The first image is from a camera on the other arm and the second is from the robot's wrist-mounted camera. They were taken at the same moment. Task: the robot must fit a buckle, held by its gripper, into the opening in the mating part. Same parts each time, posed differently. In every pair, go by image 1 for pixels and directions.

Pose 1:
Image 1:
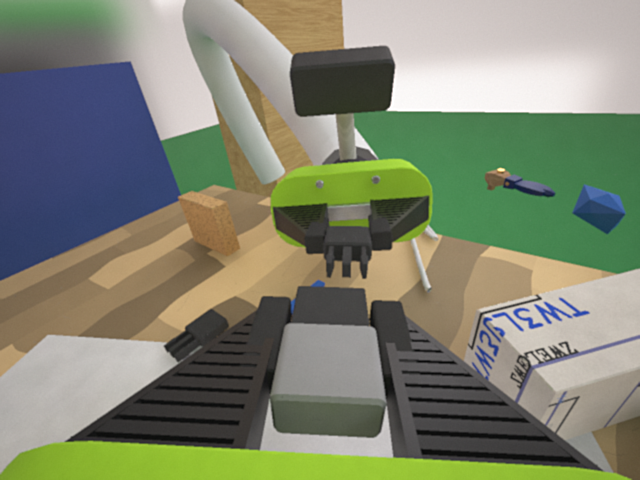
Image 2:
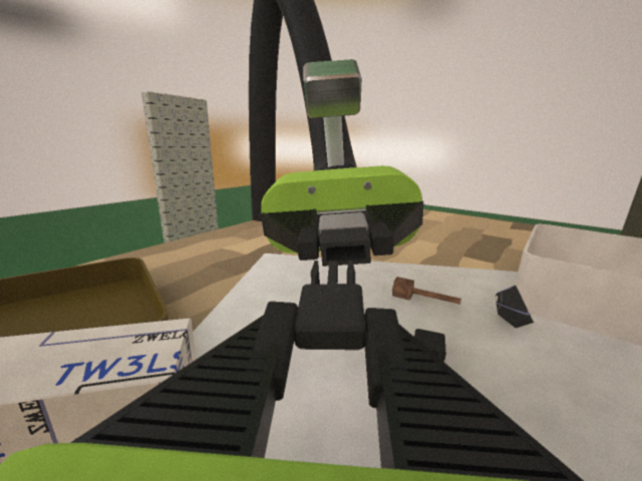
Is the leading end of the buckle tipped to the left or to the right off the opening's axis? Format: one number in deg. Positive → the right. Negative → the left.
-3
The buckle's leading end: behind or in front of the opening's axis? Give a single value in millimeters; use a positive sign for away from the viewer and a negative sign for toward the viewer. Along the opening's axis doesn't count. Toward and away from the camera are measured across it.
-1.0
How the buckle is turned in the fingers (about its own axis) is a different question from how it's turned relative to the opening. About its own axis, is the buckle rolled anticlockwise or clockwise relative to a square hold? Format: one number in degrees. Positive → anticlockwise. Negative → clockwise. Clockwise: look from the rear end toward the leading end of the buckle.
5
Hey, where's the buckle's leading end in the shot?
(346, 271)
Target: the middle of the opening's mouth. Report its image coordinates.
(330, 300)
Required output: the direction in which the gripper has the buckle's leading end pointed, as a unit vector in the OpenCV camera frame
[-0.09, 0.40, -0.91]

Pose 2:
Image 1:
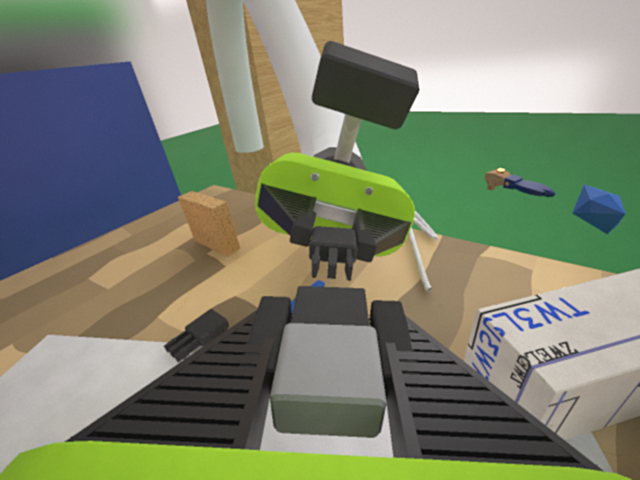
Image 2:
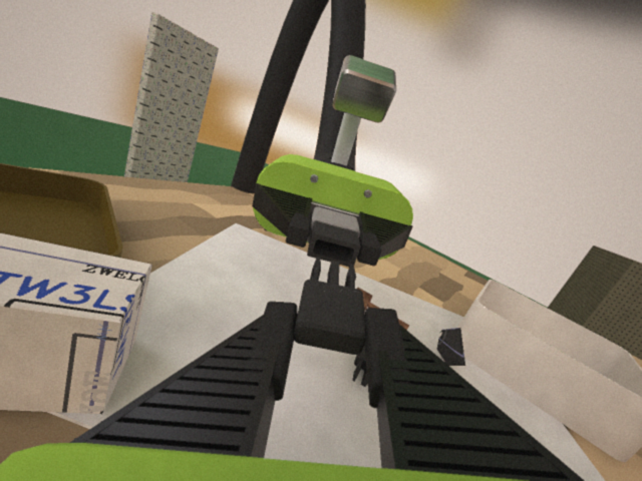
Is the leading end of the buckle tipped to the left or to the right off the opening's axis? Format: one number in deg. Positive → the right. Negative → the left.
0
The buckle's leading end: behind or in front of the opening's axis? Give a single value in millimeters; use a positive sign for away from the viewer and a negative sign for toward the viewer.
0.0
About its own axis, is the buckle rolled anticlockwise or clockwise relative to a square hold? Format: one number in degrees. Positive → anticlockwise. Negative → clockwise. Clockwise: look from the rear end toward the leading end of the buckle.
-10
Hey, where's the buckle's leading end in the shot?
(332, 272)
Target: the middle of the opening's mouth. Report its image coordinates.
(330, 300)
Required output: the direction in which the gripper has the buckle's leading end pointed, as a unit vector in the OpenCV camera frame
[-0.05, 0.40, -0.92]

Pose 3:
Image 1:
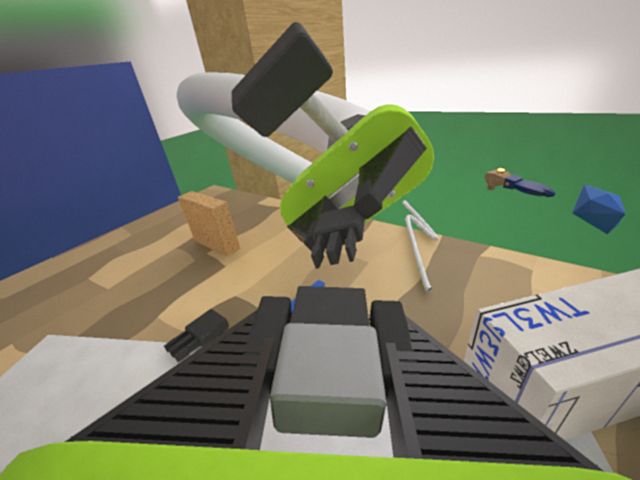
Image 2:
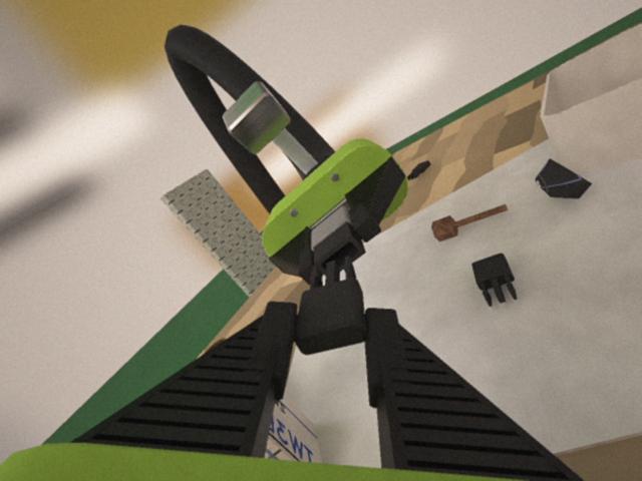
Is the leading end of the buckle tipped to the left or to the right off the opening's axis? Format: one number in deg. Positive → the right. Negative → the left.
-7
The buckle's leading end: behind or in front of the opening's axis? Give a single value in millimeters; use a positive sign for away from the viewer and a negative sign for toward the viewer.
-5.9
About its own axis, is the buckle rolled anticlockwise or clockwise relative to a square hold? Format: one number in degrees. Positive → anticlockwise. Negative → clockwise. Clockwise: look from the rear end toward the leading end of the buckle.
23
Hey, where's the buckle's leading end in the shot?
(331, 258)
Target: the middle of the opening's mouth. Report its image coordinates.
(330, 300)
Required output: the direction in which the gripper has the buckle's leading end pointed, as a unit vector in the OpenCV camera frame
[-0.16, 0.49, -0.86]

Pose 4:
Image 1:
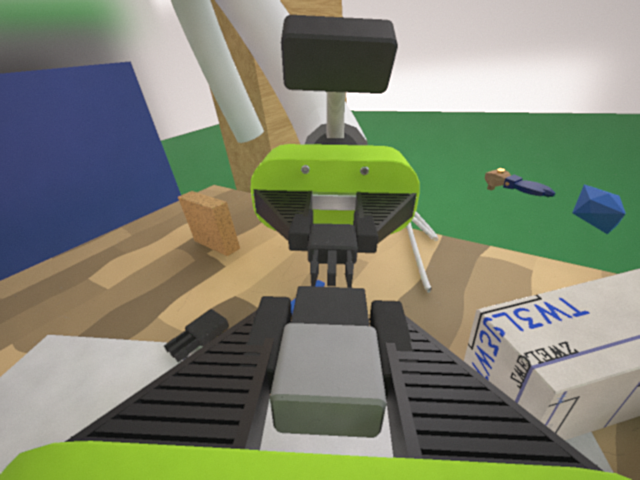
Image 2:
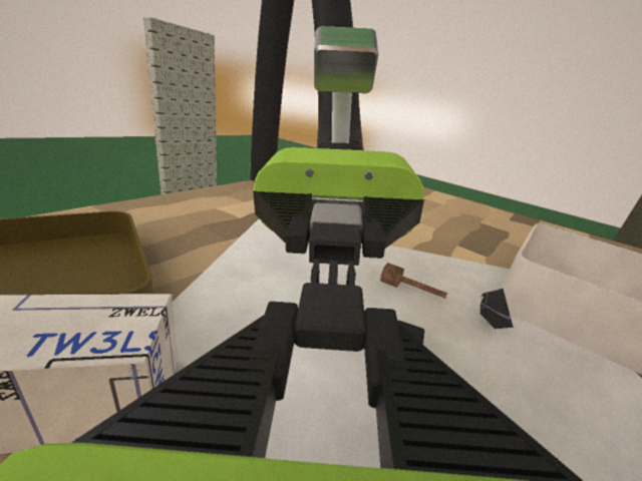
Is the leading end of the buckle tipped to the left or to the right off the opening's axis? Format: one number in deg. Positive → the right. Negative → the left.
0
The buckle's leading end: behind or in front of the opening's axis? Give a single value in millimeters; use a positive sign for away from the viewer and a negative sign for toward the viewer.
0.0
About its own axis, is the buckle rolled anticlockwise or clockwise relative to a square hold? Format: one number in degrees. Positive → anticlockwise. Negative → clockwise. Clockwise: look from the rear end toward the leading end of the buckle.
0
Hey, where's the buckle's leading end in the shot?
(331, 280)
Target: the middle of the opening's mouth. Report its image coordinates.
(330, 300)
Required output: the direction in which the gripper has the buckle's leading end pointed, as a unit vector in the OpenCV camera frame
[-0.05, 0.50, -0.86]

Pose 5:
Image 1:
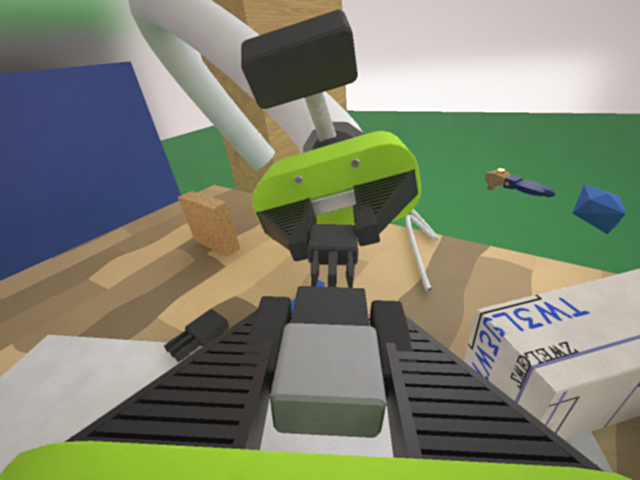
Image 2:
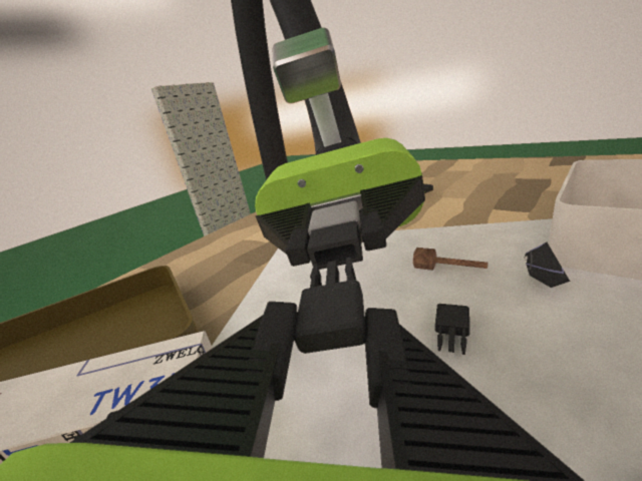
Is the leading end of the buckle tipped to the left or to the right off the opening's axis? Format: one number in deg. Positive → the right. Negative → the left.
0
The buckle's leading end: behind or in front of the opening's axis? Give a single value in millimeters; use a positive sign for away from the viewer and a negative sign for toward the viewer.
-0.4
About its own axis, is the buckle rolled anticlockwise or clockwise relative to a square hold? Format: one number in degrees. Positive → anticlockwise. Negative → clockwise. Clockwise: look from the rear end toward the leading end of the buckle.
17
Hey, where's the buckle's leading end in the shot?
(332, 281)
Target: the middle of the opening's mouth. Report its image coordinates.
(330, 300)
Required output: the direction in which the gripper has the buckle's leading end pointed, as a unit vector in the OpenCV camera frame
[-0.05, 0.50, -0.86]
